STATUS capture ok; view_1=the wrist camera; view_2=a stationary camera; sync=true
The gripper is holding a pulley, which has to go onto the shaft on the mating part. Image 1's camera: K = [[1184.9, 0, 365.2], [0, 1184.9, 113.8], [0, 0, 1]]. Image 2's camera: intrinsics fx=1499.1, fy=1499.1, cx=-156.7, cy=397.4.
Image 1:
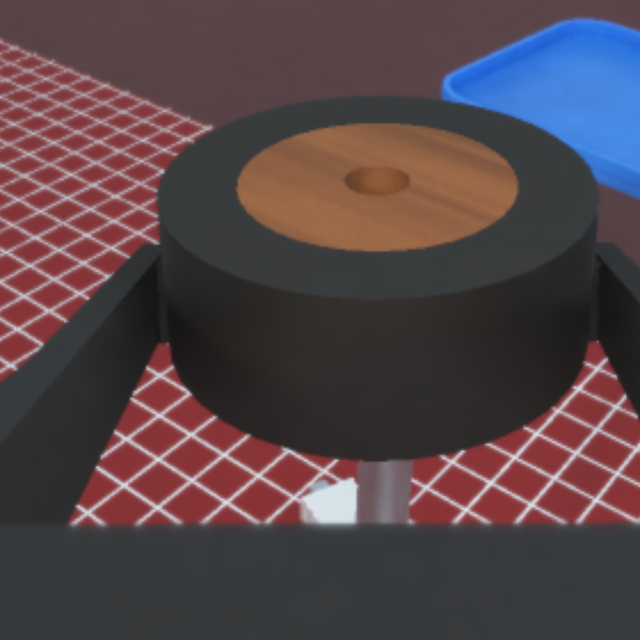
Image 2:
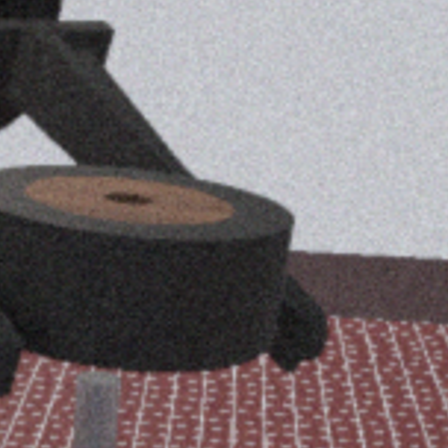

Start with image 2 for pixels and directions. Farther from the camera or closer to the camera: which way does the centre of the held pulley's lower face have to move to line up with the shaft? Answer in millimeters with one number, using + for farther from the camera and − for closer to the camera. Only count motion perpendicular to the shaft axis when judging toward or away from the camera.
-1

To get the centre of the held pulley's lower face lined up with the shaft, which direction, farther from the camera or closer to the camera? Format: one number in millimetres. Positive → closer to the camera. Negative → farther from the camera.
1

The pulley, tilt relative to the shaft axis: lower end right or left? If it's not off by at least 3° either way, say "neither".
Left

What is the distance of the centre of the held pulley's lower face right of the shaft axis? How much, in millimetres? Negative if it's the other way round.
2

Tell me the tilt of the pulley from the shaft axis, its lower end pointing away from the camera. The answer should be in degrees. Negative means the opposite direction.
0.9
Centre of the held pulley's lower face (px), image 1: (378, 327)
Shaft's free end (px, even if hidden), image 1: (390, 387)
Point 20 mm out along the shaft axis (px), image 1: (398, 259)
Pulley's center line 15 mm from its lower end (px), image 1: (377, 223)
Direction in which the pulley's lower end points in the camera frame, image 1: [0.01, 0.92, 0.40]
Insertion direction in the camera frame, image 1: [-0.04, 0.89, 0.45]
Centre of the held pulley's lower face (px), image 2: (112, 321)
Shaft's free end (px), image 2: (98, 377)
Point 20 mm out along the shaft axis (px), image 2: (105, 262)
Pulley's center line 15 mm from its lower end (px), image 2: (123, 234)
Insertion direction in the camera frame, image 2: [0.00, 0.95, 0.32]
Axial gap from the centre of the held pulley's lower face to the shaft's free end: 10 mm
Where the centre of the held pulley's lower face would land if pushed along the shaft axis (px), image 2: (108, 376)
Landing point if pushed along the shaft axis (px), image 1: (374, 387)
